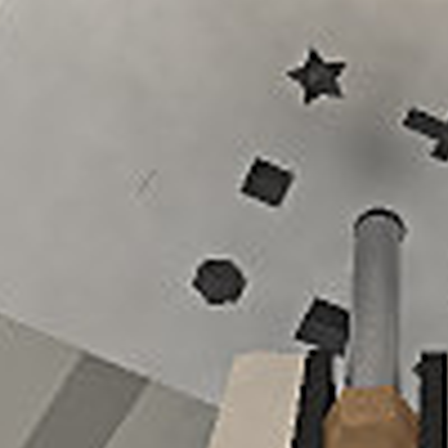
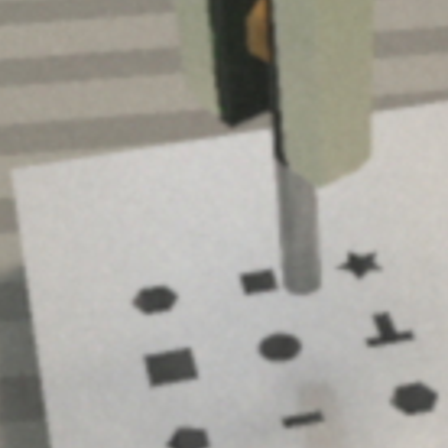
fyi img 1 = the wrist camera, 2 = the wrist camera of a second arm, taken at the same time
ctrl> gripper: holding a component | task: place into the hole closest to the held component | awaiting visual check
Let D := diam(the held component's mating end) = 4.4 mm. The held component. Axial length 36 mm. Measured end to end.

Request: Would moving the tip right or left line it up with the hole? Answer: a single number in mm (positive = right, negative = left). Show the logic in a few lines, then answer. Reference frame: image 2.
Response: Tip at (302, 282), hole at (279, 347)
Gap along the axis ≈ 7.8 mm
Pushed straight in, it lands at (305, 334)
Its miss has a component of 26.1 px right
Scale that way ≈ 8.67 px/mm
Offset = 26.1 / 8.67 = 3.0 mm
So: -3.0
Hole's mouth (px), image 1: (379, 231)
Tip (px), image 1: (378, 235)
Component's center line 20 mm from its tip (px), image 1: (374, 345)
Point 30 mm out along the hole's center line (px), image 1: (369, 391)
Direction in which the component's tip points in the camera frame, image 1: [-0.02, -0.28, 0.96]
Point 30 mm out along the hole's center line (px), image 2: (264, 130)
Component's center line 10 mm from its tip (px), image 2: (297, 213)
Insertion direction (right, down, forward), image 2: [0.02, 0.77, 0.63]
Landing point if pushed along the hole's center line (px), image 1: (381, 199)
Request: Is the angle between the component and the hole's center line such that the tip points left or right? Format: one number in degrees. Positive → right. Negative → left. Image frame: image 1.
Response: -1
